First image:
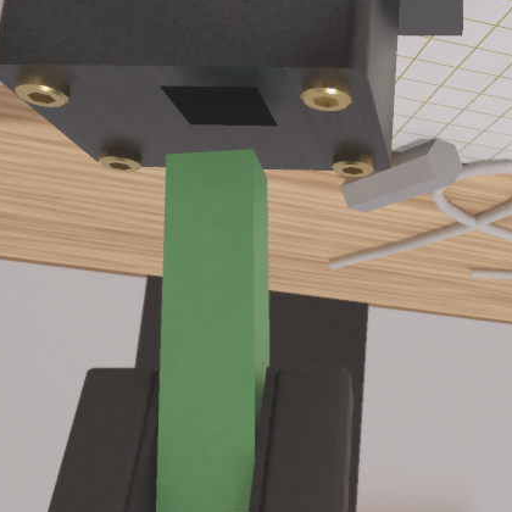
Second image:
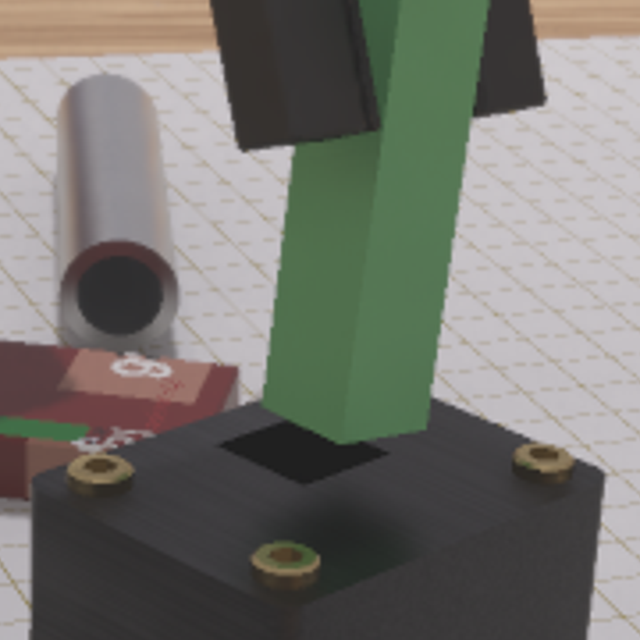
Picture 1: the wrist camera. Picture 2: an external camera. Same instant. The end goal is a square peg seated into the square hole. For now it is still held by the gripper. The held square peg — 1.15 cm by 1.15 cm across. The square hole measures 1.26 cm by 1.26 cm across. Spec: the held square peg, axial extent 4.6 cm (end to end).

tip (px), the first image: [219, 167]
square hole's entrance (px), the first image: [221, 106]
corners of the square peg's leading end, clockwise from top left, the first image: [166, 154], [253, 149], [267, 179], [188, 183]
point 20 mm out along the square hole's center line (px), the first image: [204, 251]
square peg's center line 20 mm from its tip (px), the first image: [218, 308]
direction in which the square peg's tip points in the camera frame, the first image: [-0.06, -0.95, 0.30]
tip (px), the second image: [344, 418]
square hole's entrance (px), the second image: [303, 449]
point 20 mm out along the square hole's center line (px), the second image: [314, 263]
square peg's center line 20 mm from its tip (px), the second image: [370, 222]
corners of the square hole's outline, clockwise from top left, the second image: [214, 444], [303, 414], [391, 453], [303, 486]
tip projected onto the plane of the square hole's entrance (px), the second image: [340, 474]
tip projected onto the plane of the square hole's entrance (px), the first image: [224, 126]

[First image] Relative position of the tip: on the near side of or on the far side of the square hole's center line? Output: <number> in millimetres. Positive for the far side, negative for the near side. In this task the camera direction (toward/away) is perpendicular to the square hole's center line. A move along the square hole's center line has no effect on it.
6.8

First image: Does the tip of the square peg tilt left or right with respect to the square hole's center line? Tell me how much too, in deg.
left, 6°

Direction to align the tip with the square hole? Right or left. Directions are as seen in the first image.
left

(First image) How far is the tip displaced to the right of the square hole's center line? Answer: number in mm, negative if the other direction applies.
0.6

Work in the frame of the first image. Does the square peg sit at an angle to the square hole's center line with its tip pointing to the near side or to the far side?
far side

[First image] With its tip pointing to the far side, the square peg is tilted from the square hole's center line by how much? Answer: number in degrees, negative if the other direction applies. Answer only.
2

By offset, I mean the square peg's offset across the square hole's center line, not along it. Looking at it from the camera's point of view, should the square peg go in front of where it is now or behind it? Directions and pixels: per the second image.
behind

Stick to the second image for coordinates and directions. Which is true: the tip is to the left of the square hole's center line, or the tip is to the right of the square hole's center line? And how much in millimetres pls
right, 3.8 mm

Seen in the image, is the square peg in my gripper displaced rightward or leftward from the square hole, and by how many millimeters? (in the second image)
Rightward, 3.8 mm
